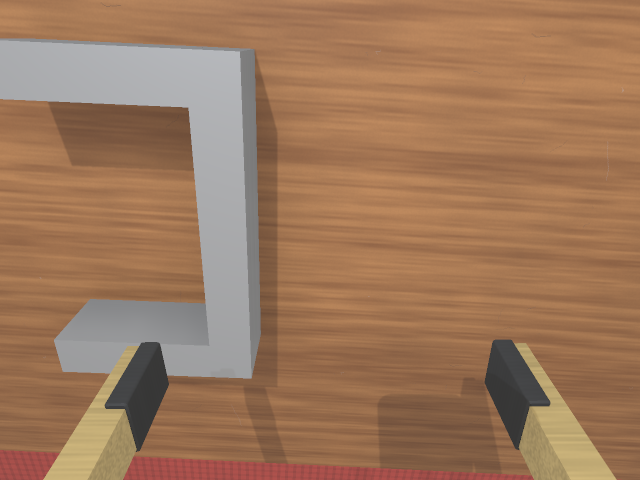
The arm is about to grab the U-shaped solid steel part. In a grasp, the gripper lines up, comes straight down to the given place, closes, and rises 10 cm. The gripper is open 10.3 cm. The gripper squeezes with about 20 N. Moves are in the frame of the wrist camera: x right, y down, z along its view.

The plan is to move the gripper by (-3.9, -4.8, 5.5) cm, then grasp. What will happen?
It's held firmly, and lifts cleanly.

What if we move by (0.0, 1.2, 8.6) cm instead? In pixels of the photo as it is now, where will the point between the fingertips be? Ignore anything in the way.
(323, 338)

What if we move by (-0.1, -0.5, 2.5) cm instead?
(321, 330)

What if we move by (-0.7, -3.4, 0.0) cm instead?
(305, 256)

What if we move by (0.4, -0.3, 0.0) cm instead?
(337, 353)

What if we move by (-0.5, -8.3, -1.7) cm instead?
(309, 81)

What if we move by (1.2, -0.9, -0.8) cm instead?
(366, 341)

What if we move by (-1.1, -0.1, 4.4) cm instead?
(297, 330)
